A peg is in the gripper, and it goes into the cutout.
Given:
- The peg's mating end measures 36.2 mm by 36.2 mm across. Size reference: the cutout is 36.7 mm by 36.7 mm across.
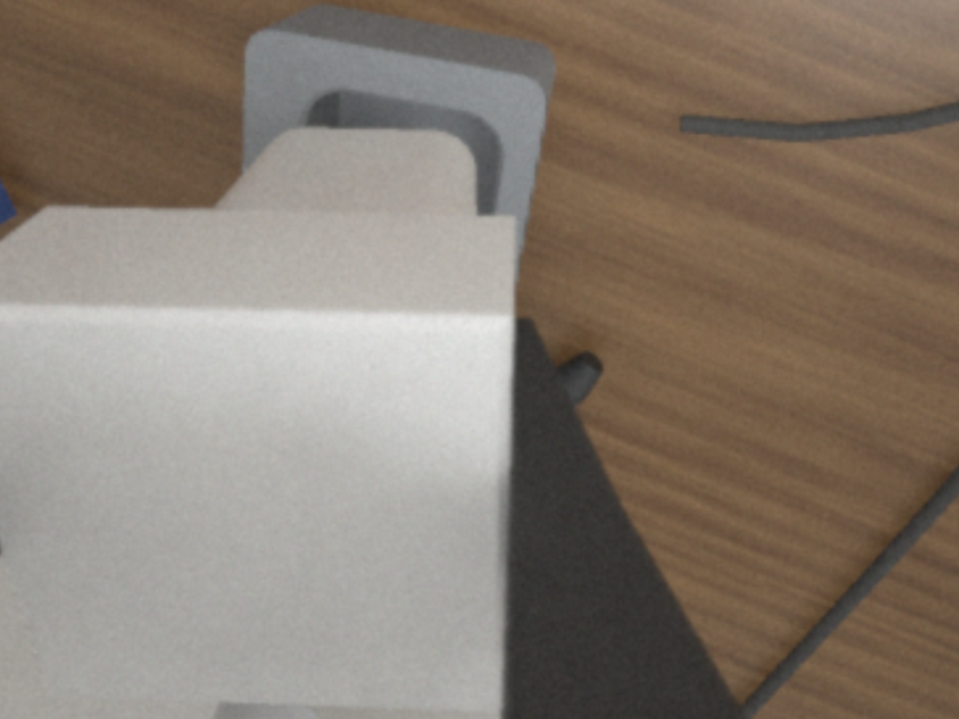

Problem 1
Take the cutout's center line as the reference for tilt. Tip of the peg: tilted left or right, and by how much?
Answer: Left by 6°
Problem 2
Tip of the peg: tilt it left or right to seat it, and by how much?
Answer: Right by 6°
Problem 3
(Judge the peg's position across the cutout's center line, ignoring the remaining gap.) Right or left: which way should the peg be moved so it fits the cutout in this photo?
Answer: right
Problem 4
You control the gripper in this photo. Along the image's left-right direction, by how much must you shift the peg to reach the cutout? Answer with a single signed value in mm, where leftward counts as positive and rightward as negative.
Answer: -1.2 mm
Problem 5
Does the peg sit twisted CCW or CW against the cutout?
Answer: It sits twisted 8° CCW.
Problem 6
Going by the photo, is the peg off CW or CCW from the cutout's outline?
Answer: It's off 8° CCW.
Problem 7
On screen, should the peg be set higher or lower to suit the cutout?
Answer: higher
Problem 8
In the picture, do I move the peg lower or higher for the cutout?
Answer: Move it higher in the picture.
